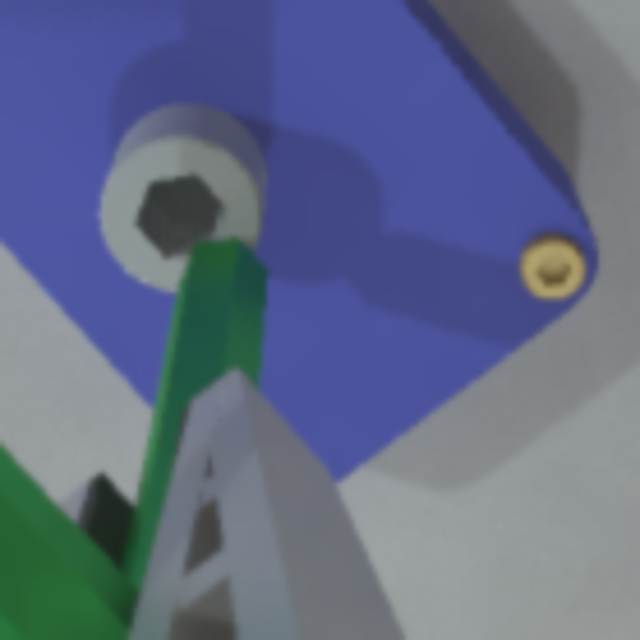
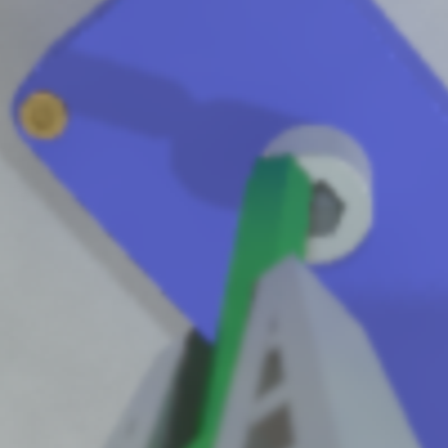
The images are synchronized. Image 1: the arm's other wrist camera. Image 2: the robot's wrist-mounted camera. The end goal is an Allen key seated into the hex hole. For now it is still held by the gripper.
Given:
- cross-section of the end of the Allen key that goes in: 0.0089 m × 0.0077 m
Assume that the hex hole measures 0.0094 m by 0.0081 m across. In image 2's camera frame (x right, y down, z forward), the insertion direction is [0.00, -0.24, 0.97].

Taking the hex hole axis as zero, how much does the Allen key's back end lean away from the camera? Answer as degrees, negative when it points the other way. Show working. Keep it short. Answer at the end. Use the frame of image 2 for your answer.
If it were straight, the Allen key would be seen about 22° from end-on
It's seen about 22° from end-on
Its back end leans 22 - 22 = 0°
=> 0

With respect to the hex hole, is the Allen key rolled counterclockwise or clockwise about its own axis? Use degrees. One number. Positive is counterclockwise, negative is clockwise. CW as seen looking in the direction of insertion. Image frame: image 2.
0

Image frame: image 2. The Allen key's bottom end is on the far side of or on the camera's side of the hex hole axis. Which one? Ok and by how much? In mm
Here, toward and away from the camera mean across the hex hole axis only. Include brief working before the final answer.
Image 2: tip at (278, 180), hex hole at (312, 210)
Image 1: tip at (223, 275), hex hole at (181, 216)
Let g be the gap along the axis, d the offset away from image 2's camera, and s the offset to the right in image 2
s ≈ -4.8 mm
In image 2 it looks -3.4 mm out along the axis: 0.39 g + 0.92 d + 0.03 s = -3.4
In image 1 it looks 4.6 mm out along the axis: 0.35 g - 0.93 d + 0.09 s = 4.6
Solving: g = 2.3 mm, d = -4.5 mm
=> Camera's side, 4.5 mm
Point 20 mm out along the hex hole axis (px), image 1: (164, 295)
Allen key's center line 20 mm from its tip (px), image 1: (211, 361)
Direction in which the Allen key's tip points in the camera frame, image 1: [0.00, -0.24, 0.97]
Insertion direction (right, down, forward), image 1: [0.00, -0.24, 0.97]
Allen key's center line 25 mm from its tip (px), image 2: (267, 261)
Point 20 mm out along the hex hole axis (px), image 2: (307, 274)
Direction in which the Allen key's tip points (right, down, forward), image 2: [0.00, -0.24, 0.97]
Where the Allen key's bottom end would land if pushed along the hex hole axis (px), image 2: (279, 174)
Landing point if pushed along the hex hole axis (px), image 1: (225, 266)
